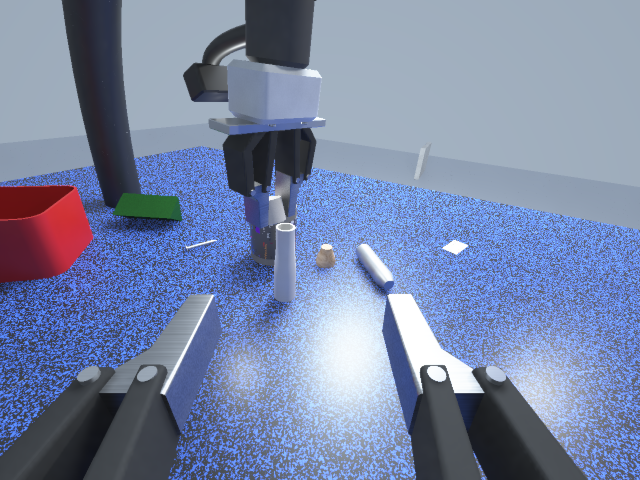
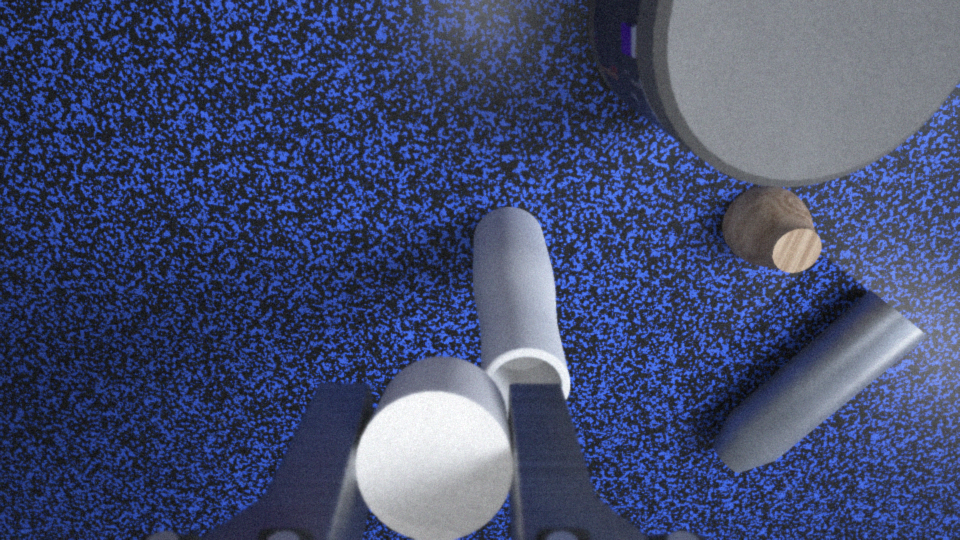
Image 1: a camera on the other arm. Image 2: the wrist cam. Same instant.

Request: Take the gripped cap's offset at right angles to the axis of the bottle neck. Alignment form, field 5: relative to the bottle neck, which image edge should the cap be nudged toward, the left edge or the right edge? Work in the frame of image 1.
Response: Right edge
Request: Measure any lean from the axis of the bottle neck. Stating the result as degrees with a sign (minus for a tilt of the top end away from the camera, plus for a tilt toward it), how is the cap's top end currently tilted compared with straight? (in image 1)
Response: -12°
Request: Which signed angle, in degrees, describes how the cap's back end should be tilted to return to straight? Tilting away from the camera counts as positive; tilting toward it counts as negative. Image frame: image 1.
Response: -12°
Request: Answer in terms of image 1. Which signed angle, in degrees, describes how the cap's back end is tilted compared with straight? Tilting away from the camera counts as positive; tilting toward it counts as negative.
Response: +12°
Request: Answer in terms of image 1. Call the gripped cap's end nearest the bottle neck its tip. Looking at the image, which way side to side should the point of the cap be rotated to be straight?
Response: Left
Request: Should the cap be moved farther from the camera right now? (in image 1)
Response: Yes
